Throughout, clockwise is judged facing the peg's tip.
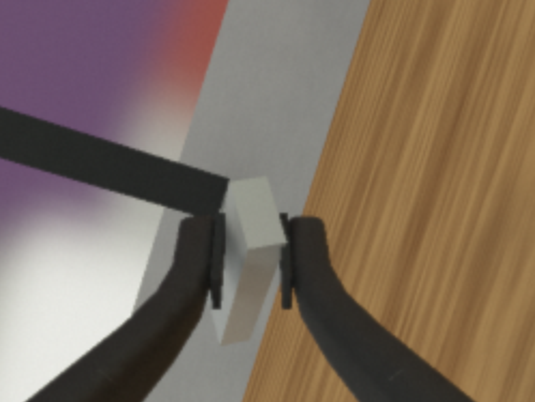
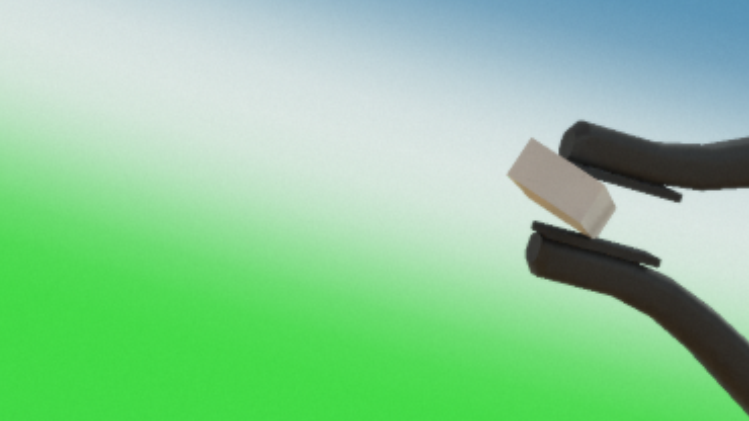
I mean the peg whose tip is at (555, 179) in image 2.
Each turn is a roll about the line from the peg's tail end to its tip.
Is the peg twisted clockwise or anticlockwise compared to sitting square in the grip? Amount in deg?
15° clockwise
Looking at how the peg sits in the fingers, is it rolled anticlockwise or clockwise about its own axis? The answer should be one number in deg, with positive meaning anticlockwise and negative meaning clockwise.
-15
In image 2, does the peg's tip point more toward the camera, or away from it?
Toward
